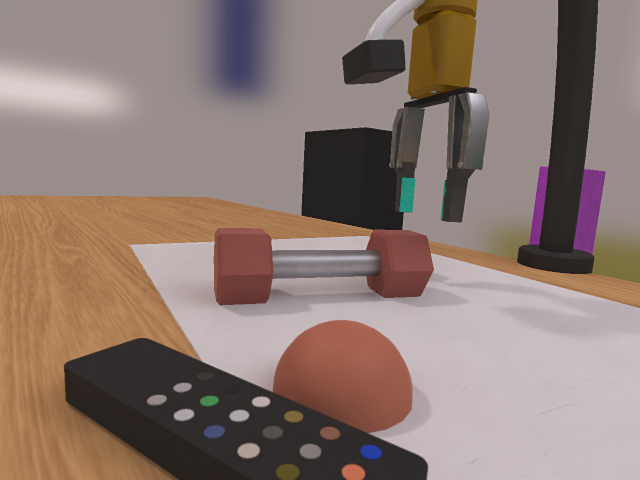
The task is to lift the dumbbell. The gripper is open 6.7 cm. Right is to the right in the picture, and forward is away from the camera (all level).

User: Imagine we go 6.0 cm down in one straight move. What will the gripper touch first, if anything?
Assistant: The pentagonal block
